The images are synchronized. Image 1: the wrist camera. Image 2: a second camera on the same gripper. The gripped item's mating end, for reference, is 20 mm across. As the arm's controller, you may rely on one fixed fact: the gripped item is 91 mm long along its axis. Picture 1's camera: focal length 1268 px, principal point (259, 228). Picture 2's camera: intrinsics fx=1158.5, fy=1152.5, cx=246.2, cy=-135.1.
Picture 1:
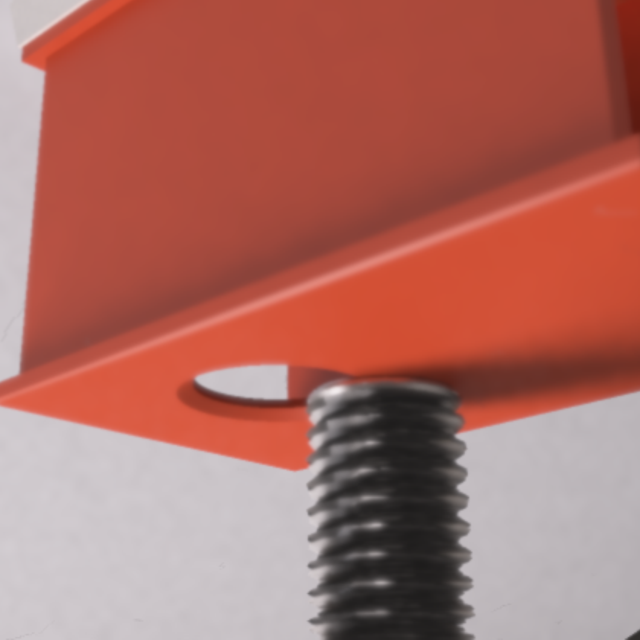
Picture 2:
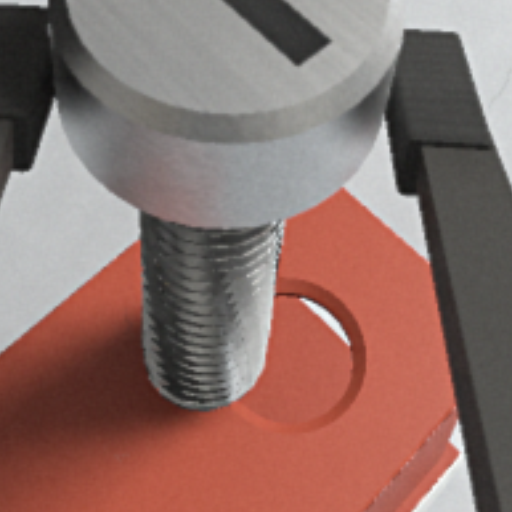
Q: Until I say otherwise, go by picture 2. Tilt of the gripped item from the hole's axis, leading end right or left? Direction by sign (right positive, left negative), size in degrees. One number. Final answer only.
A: 0
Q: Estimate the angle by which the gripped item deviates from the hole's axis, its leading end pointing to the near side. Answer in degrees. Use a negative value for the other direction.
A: 0
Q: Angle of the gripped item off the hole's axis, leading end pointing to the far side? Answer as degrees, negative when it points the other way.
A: 0
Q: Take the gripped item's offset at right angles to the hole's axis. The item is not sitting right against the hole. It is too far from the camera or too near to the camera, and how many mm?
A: Too near to the camera, by 1.6 mm.
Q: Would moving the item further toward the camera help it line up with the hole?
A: No
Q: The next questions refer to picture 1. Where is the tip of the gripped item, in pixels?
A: (384, 396)
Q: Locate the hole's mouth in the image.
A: (276, 395)
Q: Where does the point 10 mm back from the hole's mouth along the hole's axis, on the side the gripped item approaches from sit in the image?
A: (276, 474)
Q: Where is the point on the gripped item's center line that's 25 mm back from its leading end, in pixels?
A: (390, 602)
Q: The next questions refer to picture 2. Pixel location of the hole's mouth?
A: (288, 352)
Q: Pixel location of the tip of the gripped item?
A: (203, 350)
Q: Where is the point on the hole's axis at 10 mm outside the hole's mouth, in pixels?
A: (292, 324)
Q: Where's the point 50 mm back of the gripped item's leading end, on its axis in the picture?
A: (214, 185)
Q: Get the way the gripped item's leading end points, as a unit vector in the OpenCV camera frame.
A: [-0.05, 0.72, 0.69]
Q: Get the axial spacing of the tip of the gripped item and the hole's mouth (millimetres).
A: 0.2 mm
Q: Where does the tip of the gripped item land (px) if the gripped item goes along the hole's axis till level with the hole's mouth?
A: (203, 351)
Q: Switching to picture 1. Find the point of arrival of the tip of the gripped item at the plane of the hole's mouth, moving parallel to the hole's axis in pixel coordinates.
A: (384, 394)
